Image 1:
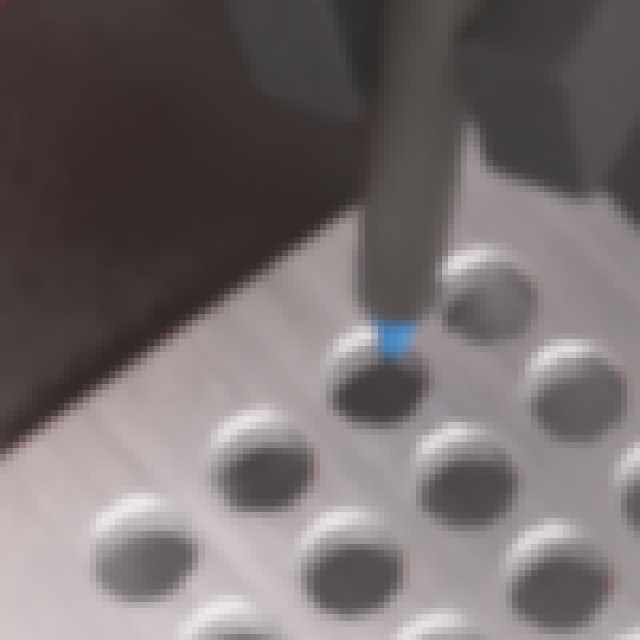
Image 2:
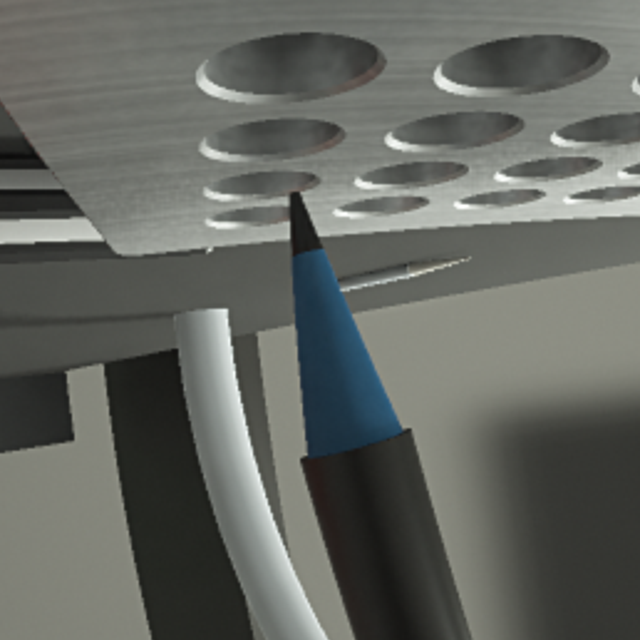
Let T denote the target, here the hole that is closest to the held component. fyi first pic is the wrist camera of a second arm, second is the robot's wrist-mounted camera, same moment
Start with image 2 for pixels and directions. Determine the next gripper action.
Tilt the held component's back end 7° left, pivoting on its leading end. Shift the held component 1 mm left and 1 mm to the far side. Then guide it straight in.

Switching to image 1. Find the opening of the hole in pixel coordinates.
(377,379)

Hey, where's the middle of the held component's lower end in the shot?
(389,363)

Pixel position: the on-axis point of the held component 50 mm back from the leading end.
(416,134)

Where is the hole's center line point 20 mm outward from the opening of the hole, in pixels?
(363,286)

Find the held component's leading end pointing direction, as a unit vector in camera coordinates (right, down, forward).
[-0.15, 0.47, 0.87]

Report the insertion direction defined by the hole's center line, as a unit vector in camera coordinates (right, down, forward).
[-0.03, 0.53, 0.85]

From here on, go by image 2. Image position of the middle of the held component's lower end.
(294,193)

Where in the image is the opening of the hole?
(272,142)

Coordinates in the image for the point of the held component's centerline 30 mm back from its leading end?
(397,588)

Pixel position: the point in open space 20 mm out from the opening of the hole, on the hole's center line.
(299,409)

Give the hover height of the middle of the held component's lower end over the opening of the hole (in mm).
4 mm

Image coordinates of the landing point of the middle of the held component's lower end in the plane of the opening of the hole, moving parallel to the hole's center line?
(290,137)

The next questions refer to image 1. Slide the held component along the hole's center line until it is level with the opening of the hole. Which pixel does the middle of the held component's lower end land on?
(391,382)

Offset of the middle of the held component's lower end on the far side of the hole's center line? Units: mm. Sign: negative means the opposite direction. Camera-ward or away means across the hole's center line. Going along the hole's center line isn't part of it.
-1
